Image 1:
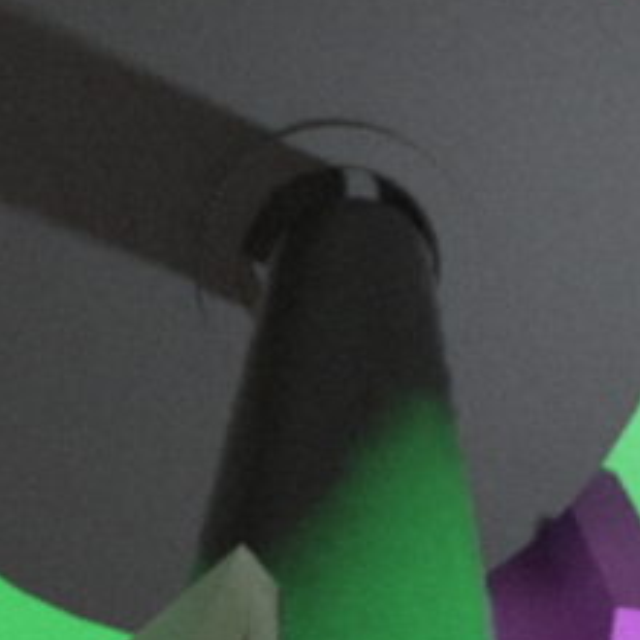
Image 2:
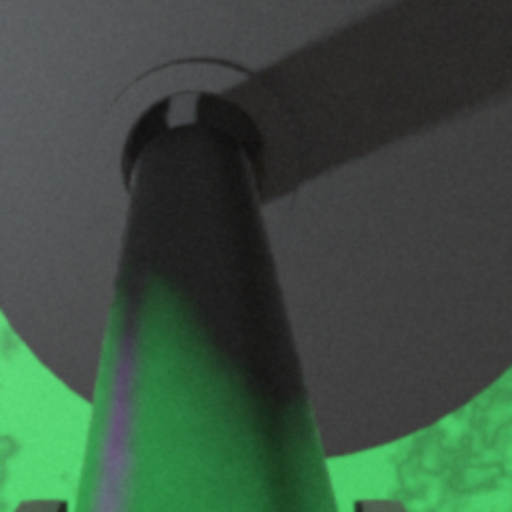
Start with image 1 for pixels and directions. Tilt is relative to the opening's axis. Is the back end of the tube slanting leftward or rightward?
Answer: It slants leftward.

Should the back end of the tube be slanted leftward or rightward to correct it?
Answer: It should be slanted rightward.

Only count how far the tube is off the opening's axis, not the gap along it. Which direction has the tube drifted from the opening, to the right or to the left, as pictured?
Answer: It has drifted to the right.

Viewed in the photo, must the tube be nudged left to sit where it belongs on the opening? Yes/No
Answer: Yes
